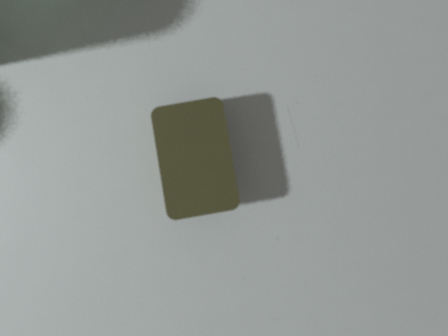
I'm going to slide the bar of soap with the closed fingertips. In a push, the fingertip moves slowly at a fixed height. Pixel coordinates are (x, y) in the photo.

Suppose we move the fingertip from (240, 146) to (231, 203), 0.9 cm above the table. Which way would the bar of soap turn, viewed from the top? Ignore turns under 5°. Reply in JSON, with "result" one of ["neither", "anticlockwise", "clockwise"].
{"result": "clockwise"}
